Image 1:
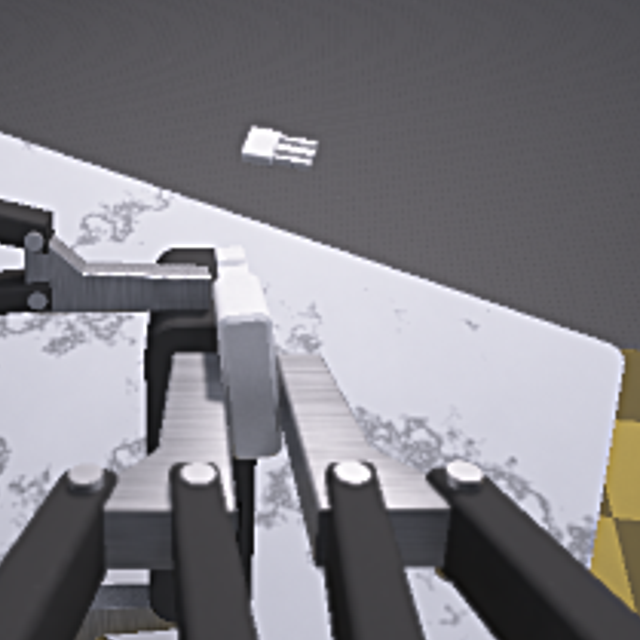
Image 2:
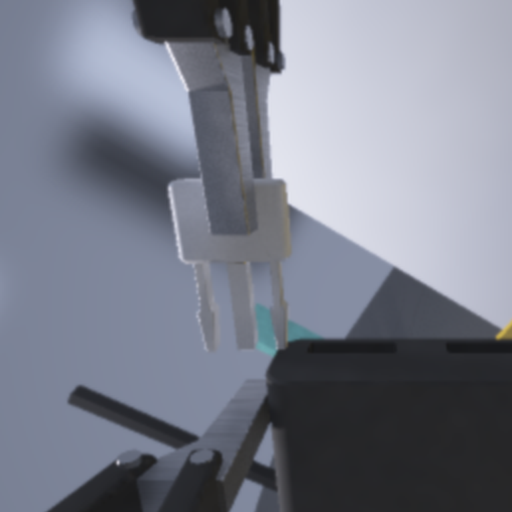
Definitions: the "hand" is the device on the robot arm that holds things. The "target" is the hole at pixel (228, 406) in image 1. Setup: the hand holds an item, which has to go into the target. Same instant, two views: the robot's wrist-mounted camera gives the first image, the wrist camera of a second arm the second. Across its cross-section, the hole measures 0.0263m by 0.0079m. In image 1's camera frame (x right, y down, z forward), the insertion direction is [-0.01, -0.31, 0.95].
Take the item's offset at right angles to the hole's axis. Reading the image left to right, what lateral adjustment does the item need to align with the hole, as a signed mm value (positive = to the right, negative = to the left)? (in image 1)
-4.9 mm

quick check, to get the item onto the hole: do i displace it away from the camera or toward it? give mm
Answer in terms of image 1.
away from the camera, 30.7 mm

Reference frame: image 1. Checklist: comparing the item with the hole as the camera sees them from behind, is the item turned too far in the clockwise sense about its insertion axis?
No

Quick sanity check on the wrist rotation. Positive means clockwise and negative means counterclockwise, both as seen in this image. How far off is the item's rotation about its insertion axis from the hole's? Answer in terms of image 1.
-6°

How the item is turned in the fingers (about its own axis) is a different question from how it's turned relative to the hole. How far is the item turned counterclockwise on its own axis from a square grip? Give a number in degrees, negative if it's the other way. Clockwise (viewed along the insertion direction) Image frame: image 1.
6

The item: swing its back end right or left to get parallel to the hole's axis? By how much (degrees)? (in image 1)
0°

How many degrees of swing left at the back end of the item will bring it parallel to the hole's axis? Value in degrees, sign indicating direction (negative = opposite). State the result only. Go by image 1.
0

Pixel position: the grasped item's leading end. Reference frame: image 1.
[233, 291]

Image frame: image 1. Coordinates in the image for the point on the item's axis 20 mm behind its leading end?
[239, 326]

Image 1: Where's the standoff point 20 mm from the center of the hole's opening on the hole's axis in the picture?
[233, 452]

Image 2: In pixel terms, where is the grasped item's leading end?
[248, 346]

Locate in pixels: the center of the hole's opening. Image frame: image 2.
[352, 347]

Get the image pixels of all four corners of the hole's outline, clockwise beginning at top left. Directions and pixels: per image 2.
[310, 342], [396, 342], [397, 353], [306, 353]

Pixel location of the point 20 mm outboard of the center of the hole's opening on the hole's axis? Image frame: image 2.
[350, 283]

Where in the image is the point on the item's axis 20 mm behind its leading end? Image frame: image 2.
[240, 281]

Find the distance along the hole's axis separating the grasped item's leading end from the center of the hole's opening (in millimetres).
0.2 mm

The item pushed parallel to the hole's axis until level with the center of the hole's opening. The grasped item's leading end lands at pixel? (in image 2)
[248, 346]

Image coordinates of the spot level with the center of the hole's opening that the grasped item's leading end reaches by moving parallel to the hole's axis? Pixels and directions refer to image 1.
[233, 291]

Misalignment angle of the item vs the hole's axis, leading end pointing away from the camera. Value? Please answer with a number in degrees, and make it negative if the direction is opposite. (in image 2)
0
